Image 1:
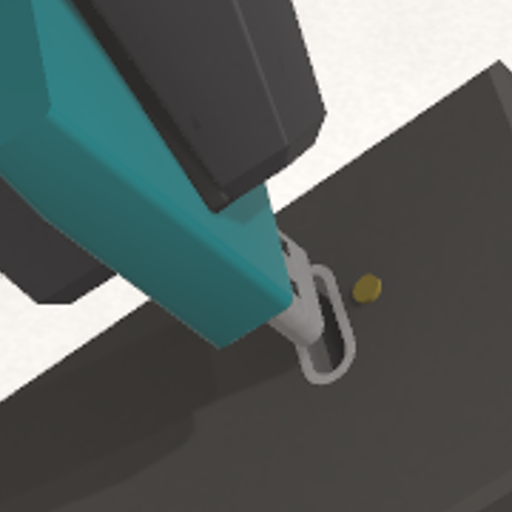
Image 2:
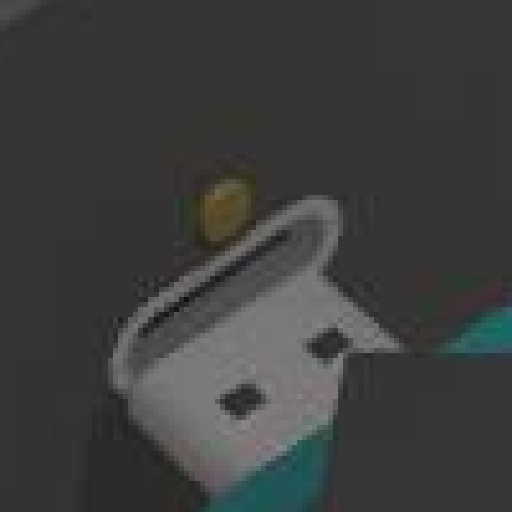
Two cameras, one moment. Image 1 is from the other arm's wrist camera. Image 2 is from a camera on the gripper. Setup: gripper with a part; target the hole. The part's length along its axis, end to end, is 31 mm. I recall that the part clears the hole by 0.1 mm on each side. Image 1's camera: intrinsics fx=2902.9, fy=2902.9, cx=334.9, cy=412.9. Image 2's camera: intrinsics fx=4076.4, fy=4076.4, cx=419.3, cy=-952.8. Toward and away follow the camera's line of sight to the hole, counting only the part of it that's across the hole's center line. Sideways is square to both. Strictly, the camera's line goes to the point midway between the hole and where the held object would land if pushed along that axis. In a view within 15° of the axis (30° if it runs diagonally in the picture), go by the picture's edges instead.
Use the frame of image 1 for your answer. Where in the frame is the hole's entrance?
[318, 324]
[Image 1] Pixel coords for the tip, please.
[302, 298]
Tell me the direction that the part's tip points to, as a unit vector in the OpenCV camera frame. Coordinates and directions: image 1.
[0.56, 0.42, 0.71]
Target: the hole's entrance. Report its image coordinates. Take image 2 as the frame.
[227, 295]
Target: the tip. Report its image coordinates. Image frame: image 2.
[222, 341]
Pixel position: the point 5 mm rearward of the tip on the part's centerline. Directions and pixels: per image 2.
[319, 430]
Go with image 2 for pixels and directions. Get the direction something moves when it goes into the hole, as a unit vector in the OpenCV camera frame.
[-0.66, -0.37, 0.65]
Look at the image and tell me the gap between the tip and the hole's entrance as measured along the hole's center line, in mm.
1.5
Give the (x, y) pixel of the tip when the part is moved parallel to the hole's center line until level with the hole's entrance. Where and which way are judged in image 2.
[195, 316]
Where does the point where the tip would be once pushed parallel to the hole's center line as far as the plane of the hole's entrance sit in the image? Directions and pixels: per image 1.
[314, 308]
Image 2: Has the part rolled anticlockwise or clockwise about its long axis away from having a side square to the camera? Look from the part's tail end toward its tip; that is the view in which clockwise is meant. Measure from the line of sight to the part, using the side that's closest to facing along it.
clockwise
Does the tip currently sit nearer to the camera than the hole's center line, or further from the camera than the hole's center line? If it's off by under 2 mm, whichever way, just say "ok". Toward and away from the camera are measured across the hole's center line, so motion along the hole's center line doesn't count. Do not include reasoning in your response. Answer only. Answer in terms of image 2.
ok
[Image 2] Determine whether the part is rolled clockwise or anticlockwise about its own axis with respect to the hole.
clockwise
